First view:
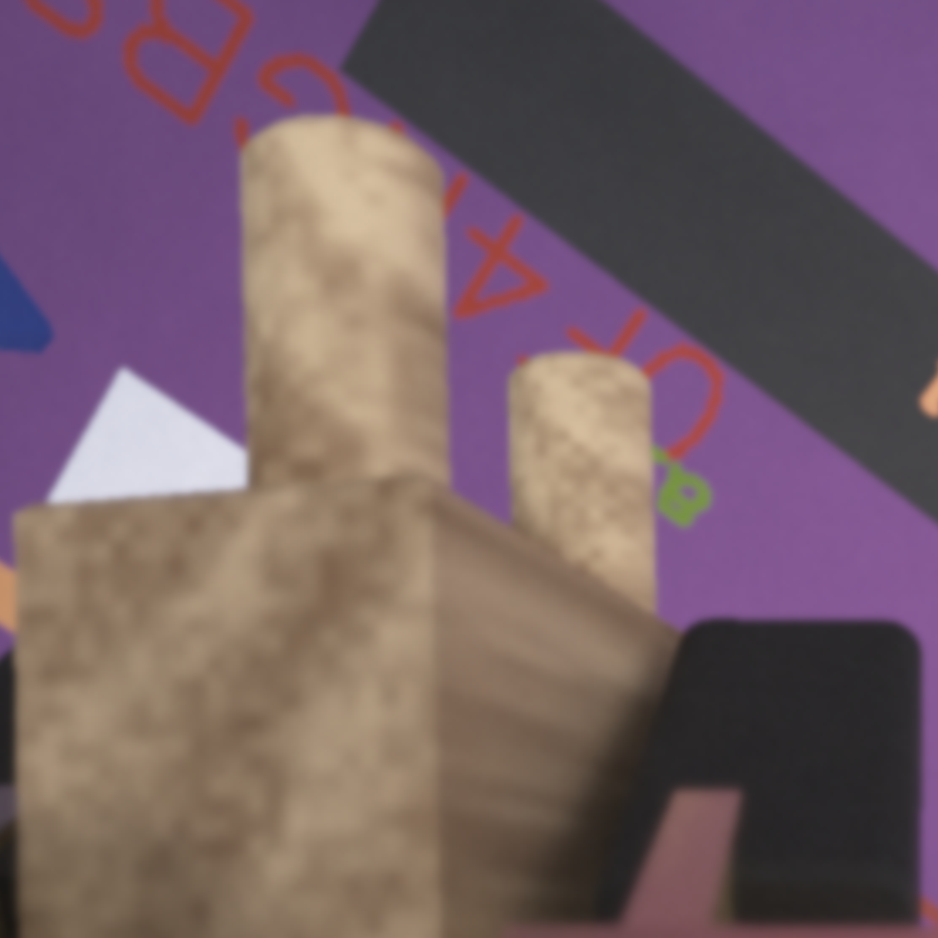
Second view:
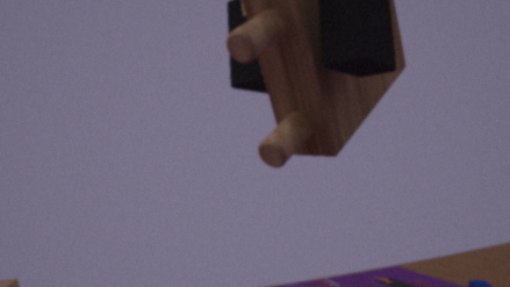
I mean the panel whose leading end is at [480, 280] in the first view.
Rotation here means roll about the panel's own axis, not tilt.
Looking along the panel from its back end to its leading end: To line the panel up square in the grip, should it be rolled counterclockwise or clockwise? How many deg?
clockwise, 9°
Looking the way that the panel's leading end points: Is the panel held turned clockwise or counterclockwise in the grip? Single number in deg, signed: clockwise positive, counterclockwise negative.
-9
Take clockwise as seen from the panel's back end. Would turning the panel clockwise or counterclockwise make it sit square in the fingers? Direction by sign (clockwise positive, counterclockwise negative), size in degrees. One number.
+9
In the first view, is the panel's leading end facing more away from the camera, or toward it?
away
